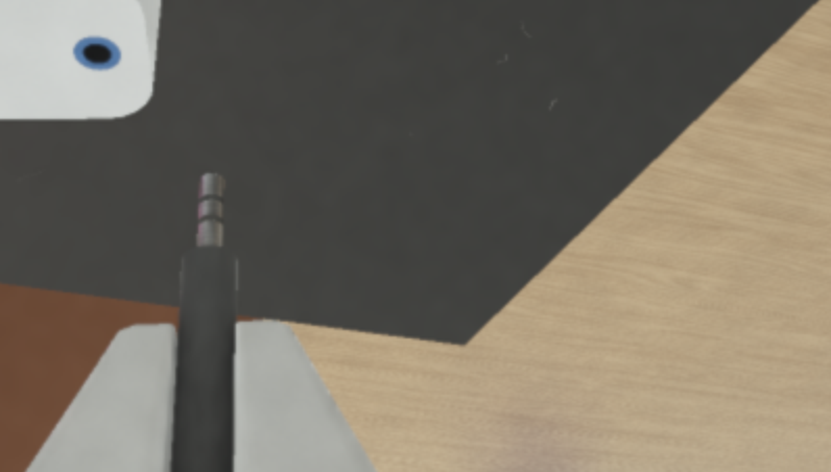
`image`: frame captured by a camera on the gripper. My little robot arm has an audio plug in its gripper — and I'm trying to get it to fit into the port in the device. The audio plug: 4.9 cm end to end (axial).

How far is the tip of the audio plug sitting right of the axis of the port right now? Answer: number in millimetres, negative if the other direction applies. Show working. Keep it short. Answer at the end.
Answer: Tip at [212, 177], port at [97, 53]
Gap along the axis ≈ 10.0 mm
Pushed straight in, it lands at [213, 125]
Its miss has a component of 122.1 px right
Scale that way ≈ 6.86 px/mm
Offset = 122.1 / 6.86 = 17.8 mm
Answer: +17.8
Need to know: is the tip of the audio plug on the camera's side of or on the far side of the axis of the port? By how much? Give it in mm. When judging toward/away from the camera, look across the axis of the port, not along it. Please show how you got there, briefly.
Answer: Tip at [212, 177], port at [97, 53]
Gap along the axis ≈ 10.0 mm
Pushed straight in, it lands at [213, 125]
Its miss has a component of 61.6 px away from the camera
Scale that way ≈ 4.62 px/mm
Offset = 61.6 / 4.62 = 13.3 mm
Answer: 13.3 mm to the far side
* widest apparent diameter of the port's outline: 29 px
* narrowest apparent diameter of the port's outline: 20 px
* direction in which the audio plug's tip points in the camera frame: [-0.03, -0.73, 0.69]
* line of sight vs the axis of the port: 45 degrees
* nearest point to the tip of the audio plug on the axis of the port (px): [88, 106]
